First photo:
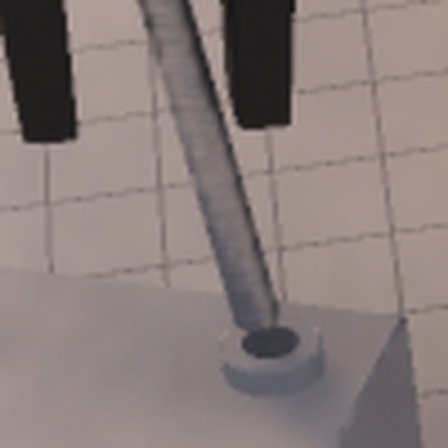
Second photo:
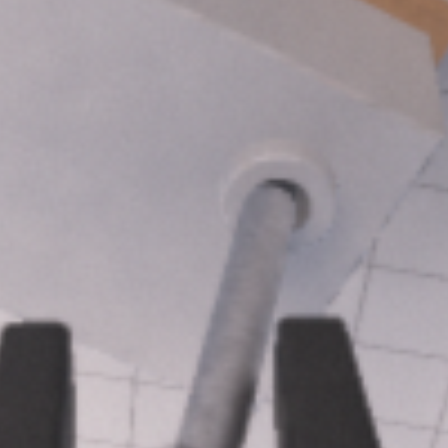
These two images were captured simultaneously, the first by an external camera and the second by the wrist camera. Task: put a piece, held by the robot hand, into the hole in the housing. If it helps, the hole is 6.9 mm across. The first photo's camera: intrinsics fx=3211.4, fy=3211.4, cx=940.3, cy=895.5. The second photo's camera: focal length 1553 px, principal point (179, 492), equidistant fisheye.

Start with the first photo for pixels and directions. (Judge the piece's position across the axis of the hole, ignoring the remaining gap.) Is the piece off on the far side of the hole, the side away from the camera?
Yes
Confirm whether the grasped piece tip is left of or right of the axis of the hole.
left
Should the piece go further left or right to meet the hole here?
right
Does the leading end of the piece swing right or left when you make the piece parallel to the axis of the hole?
left
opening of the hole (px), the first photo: (270, 342)
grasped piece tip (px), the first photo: (258, 320)
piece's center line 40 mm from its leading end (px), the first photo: (171, 25)
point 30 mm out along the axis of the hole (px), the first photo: (235, 122)
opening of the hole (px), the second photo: (278, 207)
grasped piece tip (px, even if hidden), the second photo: (269, 207)
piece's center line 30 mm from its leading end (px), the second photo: (226, 380)
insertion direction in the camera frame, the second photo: [0.07, -0.66, 0.75]
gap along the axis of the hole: 2.3 mm
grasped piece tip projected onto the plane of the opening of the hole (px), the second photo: (270, 195)
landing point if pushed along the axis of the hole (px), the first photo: (261, 336)
